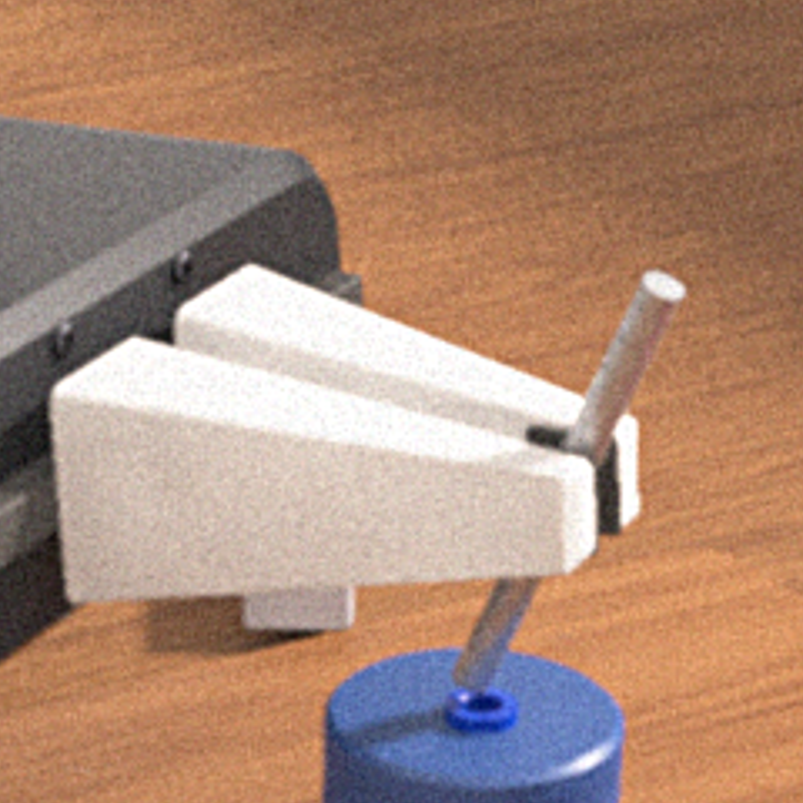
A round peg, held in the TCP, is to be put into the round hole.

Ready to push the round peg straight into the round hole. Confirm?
No. Swing the round peg's top 19° to the left and 10° further from the camera, pivoting on its lower end. Shift the round peg 1.8 mm to the right and 0.9 mm nearer to the camera. Then guide it straight in.
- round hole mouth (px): (481, 703)
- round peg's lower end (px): (470, 679)
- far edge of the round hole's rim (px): (481, 693)
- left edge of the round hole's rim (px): (460, 702)
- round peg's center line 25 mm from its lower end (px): (533, 551)
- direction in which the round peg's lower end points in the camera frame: [-0.37, 0.72, 0.58]
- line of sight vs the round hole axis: 63°
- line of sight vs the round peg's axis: 56°
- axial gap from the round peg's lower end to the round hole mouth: 3.3 mm
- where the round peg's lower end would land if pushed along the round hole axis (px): (469, 700)
